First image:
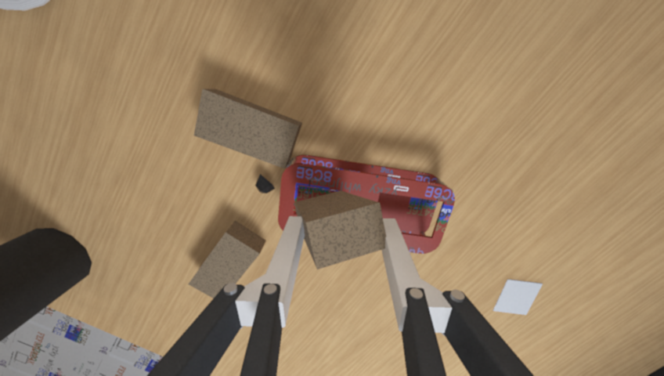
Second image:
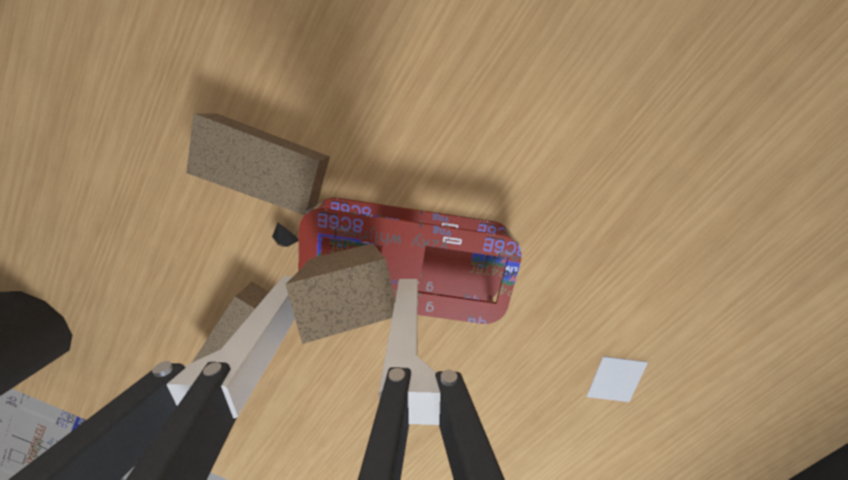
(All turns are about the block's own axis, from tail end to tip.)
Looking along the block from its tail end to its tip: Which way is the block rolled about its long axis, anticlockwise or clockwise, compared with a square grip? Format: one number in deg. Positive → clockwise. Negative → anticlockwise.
-14
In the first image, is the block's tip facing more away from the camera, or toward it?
away
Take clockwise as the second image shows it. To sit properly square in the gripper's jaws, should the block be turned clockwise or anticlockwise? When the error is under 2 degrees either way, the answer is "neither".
clockwise
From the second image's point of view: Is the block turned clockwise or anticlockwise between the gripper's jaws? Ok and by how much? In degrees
14 degrees anticlockwise
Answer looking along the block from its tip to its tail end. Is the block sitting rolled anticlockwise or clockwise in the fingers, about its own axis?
clockwise
